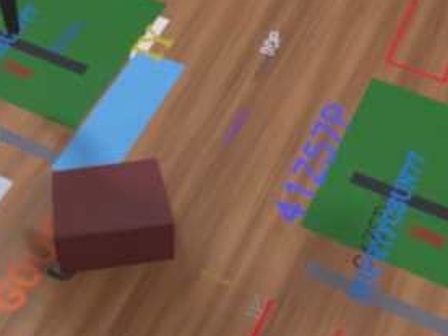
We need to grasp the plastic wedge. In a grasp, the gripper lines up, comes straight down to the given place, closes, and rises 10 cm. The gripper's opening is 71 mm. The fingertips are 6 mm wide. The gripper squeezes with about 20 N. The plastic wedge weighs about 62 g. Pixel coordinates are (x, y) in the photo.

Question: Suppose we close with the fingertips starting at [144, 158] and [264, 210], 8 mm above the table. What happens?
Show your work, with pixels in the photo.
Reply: Way in: clear.
The fingers overlap it by 1 mm from their tips.
They meet a corner or a slope.
That's too steep for friction to hold.
Answer: It slips out as the fingers close.
